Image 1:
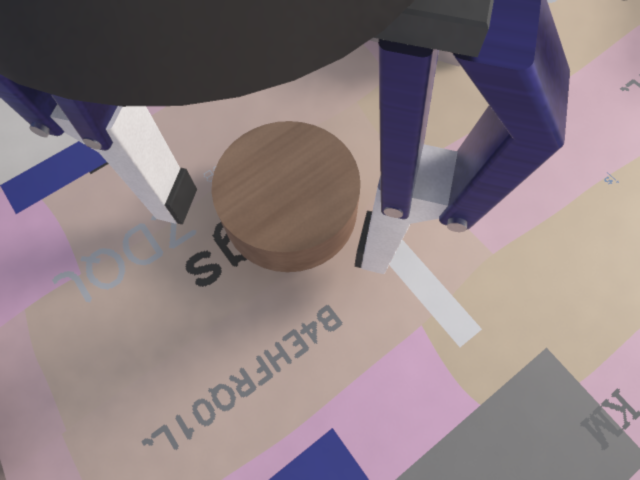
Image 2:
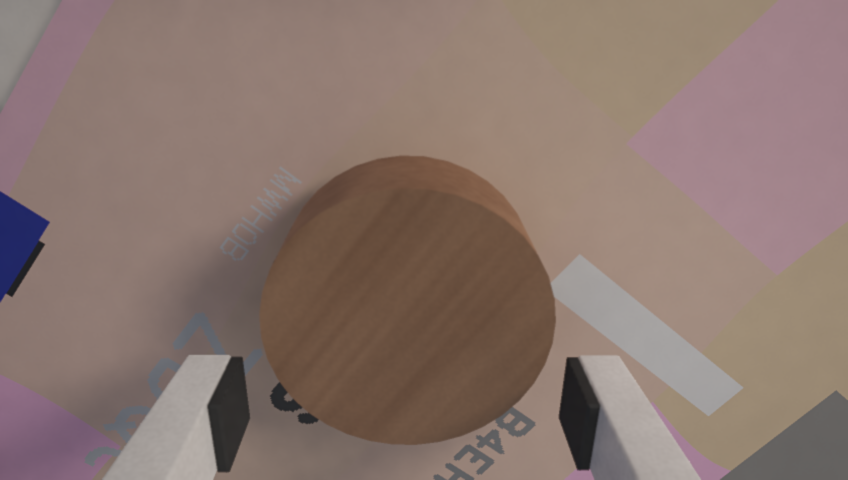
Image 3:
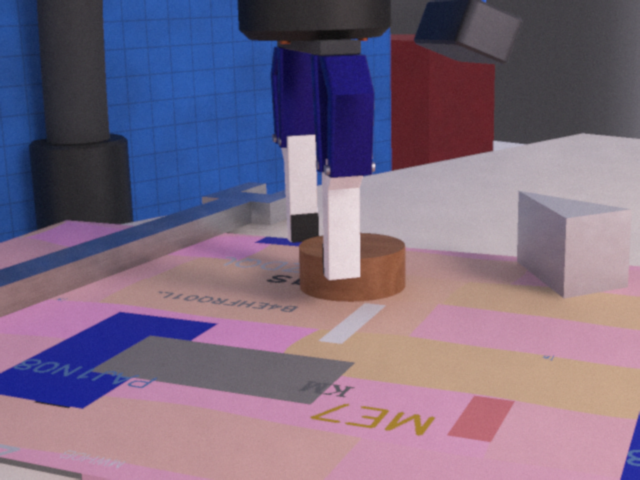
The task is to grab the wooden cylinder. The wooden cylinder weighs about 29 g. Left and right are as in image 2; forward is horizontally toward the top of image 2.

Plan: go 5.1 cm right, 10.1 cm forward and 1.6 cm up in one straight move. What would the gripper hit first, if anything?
The wooden cylinder
